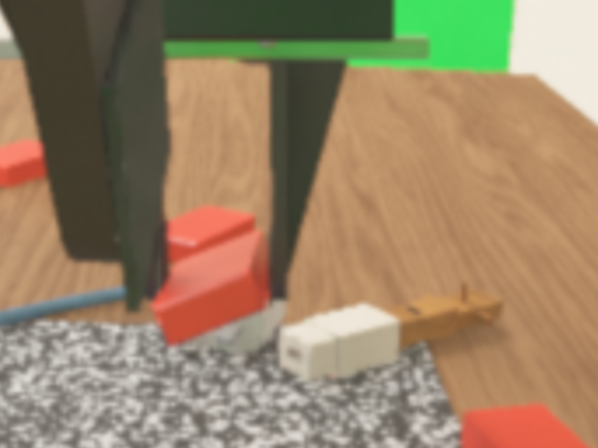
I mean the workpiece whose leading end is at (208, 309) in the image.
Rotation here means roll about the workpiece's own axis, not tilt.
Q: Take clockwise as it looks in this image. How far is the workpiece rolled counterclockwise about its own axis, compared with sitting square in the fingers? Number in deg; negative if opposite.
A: 22
